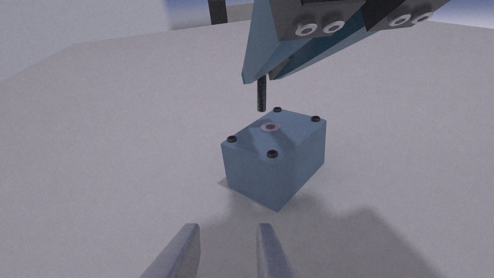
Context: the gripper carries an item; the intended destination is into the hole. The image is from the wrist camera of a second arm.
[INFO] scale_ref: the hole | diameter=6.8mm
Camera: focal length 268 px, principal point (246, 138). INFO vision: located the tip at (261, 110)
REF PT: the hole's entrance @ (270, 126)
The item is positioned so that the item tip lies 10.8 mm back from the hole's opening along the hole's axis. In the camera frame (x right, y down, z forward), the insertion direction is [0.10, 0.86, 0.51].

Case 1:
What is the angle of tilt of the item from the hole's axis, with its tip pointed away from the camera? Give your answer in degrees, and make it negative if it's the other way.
3
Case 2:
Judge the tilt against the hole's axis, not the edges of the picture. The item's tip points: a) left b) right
a
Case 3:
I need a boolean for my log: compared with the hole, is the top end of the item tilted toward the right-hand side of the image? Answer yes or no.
yes
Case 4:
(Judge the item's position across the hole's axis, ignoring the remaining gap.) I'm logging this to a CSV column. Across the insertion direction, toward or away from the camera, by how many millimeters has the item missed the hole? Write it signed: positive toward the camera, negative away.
-4
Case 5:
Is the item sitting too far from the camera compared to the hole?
Yes
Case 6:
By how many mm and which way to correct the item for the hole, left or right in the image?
5 mm right
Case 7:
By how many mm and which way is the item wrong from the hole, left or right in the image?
5 mm left
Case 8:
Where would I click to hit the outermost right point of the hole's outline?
(275, 126)
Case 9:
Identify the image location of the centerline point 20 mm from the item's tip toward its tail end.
(261, 81)
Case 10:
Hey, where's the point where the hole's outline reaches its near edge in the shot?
(270, 129)
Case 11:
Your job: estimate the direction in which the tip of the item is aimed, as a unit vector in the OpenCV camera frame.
[0.03, 0.83, 0.56]
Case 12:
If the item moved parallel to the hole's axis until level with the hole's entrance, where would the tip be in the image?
(262, 124)
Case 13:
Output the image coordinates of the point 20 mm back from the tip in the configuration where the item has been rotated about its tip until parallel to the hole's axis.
(259, 81)
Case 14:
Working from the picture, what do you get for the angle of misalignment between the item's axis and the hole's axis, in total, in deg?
5°
